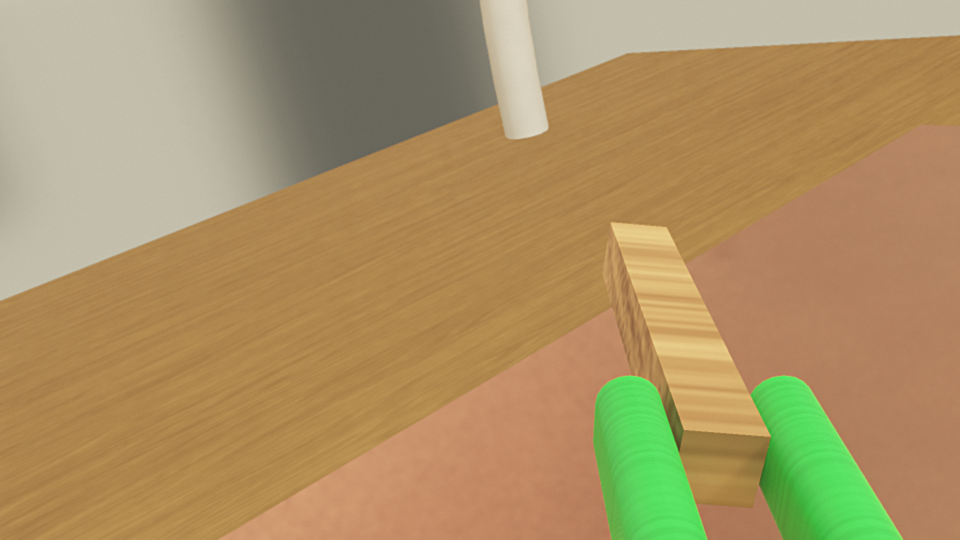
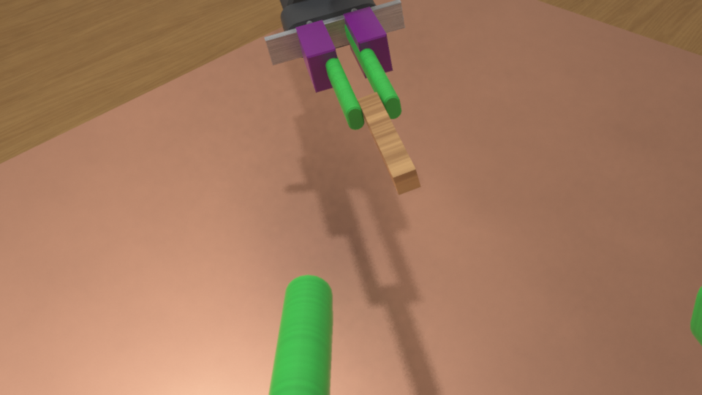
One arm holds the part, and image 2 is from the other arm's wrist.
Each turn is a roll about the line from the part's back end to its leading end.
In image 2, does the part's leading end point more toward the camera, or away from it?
Toward
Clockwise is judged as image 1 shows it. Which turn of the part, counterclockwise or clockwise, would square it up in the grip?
Counterclockwise
